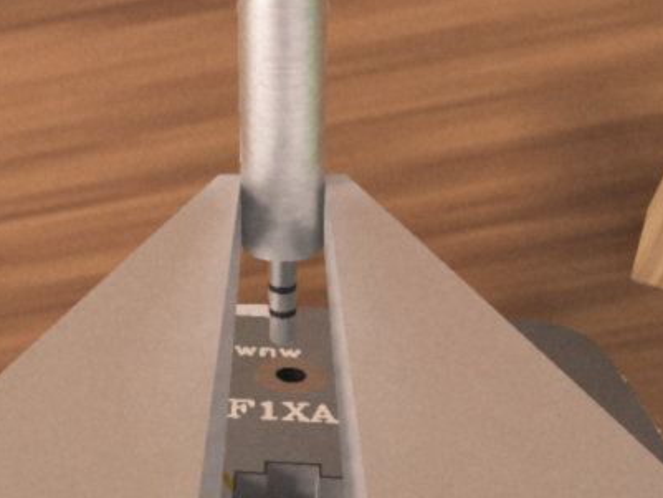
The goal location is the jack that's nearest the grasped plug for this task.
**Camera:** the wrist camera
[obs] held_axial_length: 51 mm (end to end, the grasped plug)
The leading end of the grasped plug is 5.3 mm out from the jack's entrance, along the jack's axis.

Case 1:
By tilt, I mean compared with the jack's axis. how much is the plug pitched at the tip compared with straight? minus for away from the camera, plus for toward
-4°

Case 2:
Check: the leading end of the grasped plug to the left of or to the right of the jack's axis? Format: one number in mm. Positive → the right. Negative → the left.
-1

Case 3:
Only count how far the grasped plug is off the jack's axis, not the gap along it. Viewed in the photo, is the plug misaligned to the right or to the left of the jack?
Left

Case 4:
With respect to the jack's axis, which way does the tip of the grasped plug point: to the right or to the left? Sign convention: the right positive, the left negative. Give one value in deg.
4

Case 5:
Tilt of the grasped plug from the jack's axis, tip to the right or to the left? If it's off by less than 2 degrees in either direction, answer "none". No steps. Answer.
right

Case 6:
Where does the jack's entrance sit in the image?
[290, 375]

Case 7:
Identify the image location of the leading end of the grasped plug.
[282, 340]

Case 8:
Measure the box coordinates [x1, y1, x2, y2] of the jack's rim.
[275, 367, 306, 383]

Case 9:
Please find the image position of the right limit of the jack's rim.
[306, 376]

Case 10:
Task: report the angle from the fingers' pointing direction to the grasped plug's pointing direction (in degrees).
90

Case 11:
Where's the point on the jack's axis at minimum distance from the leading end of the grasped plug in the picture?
[293, 339]

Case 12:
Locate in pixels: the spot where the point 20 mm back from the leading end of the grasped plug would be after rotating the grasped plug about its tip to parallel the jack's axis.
[293, 195]

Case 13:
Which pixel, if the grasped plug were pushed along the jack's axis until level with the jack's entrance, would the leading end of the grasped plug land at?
[280, 376]
